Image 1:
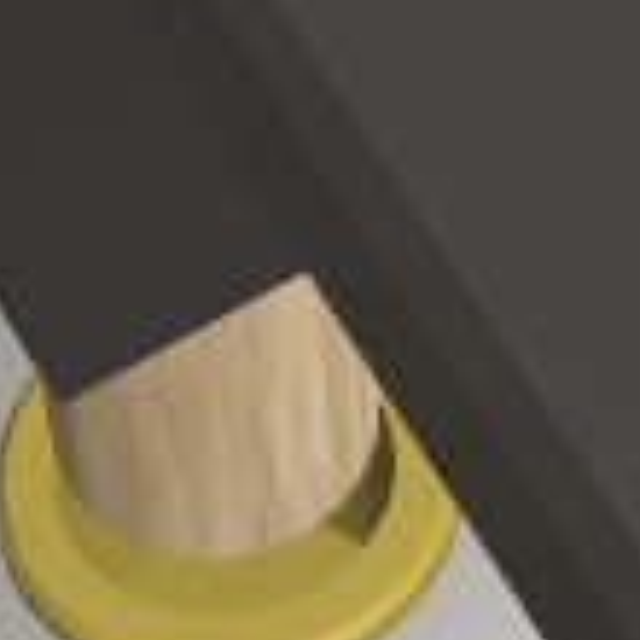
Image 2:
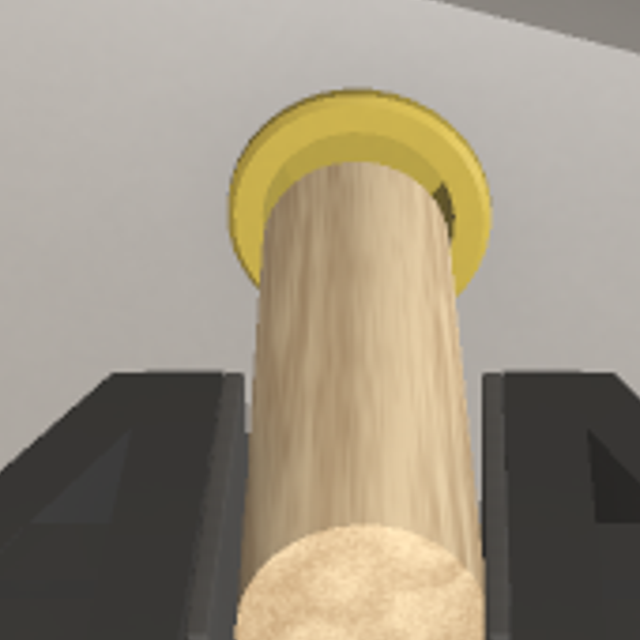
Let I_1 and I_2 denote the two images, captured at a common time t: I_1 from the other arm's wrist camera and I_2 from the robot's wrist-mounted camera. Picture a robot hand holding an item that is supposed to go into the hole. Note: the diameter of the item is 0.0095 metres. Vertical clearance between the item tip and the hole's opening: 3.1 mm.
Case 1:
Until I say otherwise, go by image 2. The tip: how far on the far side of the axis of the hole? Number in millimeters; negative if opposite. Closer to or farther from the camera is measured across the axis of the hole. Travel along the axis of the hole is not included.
0.0
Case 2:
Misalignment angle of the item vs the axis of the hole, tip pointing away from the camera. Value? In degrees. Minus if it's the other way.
+0.7
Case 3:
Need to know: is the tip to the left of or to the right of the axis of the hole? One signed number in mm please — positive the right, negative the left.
0.0
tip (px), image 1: [214, 412]
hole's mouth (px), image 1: [225, 467]
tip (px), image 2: [356, 247]
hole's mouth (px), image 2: [358, 221]
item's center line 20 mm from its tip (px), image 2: [359, 446]
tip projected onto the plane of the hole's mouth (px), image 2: [358, 222]
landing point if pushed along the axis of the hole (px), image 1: [223, 468]
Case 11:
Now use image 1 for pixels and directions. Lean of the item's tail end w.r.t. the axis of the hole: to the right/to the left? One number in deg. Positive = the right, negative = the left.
+1.3
